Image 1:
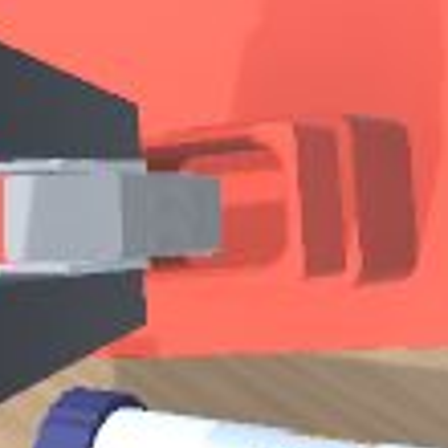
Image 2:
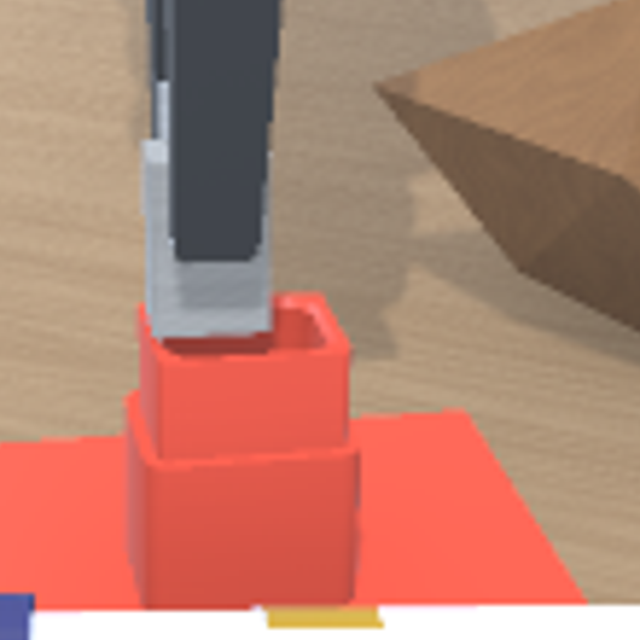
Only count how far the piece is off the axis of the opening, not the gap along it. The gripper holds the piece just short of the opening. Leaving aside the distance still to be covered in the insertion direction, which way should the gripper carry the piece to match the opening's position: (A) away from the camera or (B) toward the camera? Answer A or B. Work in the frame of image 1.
B
